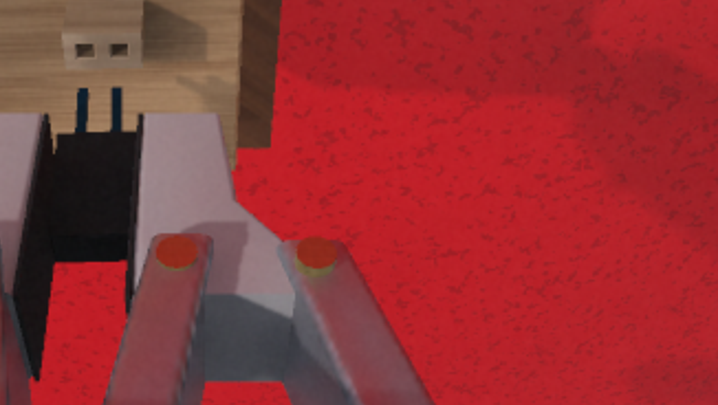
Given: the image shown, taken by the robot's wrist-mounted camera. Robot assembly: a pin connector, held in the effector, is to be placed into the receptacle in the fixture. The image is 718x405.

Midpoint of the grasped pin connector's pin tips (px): [100, 90]
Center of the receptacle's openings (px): [102, 51]
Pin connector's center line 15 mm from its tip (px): [97, 167]
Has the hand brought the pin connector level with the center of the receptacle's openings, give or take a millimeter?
No
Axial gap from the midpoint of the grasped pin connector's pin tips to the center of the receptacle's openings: 4.1 mm
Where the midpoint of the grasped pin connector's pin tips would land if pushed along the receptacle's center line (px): [102, 73]
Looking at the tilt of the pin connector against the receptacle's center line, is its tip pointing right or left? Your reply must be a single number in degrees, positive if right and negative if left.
-3
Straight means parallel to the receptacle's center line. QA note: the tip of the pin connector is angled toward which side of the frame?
Left
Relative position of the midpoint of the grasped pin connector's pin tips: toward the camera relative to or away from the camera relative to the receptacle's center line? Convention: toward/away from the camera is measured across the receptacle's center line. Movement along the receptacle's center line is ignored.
Away
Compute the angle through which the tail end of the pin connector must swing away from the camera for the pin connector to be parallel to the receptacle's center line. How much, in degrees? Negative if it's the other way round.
-3
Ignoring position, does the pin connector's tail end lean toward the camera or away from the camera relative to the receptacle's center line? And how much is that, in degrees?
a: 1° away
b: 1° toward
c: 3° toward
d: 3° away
d
